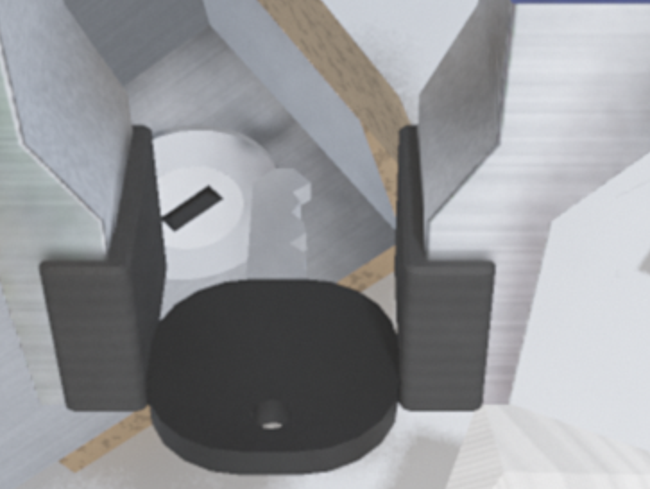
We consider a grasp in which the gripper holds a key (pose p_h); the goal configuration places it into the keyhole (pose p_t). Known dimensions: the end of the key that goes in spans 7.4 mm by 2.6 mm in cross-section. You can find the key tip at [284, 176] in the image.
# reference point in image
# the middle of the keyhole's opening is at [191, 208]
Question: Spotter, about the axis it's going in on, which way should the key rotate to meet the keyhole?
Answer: Counterclockwise
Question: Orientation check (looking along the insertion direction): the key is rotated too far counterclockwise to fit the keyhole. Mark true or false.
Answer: False
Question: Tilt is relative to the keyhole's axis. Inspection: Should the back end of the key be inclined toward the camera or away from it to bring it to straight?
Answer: The back end should be inclined 4° away from the camera.
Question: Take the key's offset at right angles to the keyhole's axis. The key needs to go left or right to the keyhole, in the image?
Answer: Left
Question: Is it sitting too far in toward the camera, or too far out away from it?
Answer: Too far in toward the camera
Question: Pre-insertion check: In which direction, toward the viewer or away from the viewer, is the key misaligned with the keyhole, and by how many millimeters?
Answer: Toward the viewer, 4 mm
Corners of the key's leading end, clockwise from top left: [275, 168], [293, 168], [293, 184], [275, 184]
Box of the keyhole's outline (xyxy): [158, 183, 224, 232]
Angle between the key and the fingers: 90 deg
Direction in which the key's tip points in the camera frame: [0.00, -0.70, 0.71]
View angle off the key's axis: 36 deg
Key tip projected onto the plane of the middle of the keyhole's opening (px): [279, 160]
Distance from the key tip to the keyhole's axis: 13 mm
